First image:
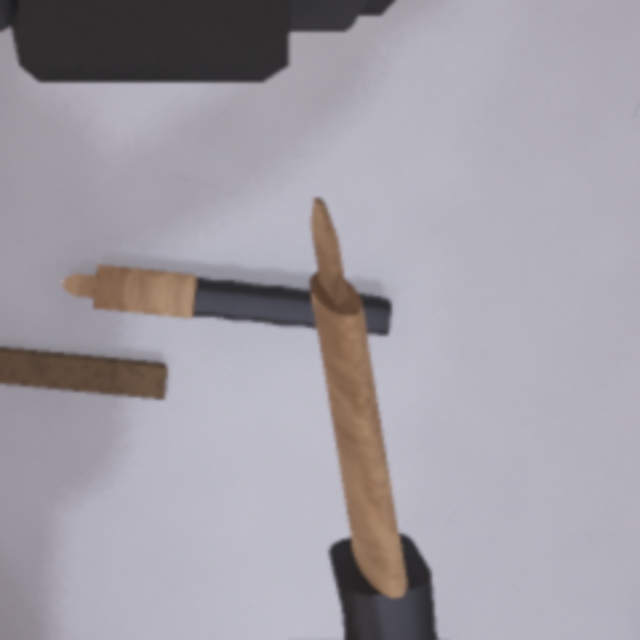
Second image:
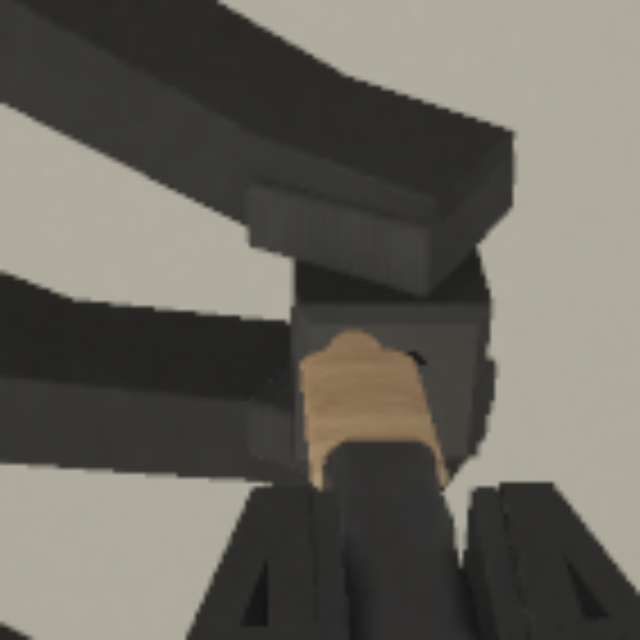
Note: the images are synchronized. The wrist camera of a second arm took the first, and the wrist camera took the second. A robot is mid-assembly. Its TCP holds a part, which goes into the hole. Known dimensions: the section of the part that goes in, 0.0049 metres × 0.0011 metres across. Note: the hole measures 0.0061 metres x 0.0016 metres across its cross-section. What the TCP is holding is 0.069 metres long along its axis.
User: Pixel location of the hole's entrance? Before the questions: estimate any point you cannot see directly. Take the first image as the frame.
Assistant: (189, 61)
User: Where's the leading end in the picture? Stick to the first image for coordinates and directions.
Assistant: (320, 201)
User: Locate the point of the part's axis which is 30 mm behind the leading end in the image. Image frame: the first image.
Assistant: (383, 589)
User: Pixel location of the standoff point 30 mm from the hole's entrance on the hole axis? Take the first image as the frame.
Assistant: (183, 446)
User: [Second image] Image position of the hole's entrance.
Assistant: (397, 358)
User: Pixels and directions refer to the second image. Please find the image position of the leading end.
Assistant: (352, 333)
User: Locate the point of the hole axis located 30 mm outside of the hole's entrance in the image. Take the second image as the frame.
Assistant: (428, 564)
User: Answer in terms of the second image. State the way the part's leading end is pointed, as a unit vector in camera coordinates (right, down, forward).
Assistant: [-0.01, -0.28, 0.96]
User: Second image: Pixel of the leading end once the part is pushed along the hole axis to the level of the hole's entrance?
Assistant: (346, 280)
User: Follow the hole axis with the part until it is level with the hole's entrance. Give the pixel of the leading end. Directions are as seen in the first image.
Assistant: (323, 74)
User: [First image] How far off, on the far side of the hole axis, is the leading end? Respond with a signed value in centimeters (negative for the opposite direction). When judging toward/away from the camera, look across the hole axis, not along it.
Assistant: -0.3
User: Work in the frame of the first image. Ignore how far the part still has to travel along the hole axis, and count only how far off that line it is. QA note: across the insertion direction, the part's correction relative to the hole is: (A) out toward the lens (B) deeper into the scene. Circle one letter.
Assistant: B
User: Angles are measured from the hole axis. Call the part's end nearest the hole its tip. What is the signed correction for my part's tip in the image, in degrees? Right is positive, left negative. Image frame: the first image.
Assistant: 10°
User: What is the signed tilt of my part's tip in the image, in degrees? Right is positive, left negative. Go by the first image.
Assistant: -10°
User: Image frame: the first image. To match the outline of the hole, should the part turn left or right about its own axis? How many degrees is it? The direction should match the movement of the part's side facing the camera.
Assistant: 0°
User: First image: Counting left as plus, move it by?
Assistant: 10 mm
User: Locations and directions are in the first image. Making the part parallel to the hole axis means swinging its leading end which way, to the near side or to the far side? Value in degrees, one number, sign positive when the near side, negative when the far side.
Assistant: -3
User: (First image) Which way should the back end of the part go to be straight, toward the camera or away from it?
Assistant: Toward the camera, by 3°.
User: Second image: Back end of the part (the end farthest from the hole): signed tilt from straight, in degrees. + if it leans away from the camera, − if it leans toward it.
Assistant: -10°
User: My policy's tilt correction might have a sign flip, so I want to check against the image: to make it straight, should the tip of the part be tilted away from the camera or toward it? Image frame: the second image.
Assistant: The tip should be tilted toward the camera.
